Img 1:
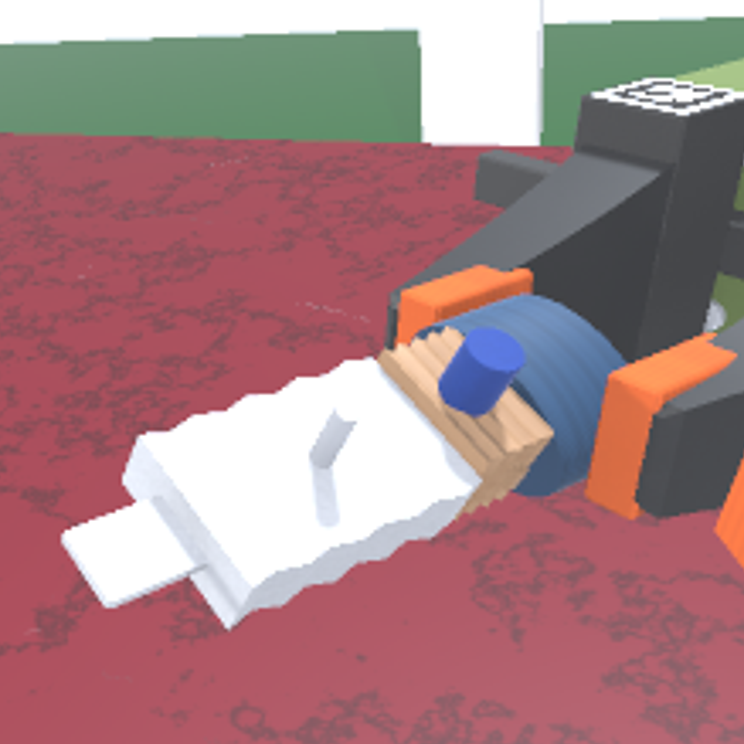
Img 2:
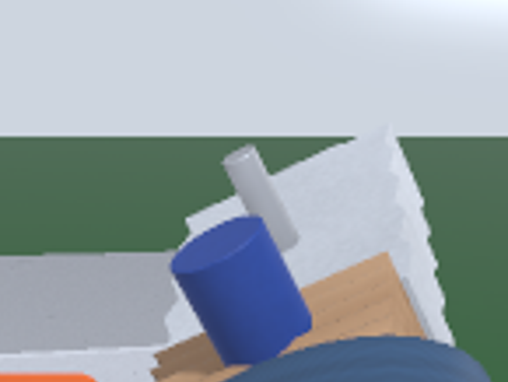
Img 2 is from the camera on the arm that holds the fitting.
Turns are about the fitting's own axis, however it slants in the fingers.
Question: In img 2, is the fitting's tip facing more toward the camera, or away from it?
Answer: away
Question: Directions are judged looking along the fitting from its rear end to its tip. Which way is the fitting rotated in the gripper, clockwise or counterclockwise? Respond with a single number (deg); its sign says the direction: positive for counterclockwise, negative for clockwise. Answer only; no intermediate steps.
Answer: 25
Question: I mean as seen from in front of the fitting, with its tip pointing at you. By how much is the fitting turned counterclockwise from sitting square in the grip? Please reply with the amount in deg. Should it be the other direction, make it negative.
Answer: -25
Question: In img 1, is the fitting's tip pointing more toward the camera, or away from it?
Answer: toward
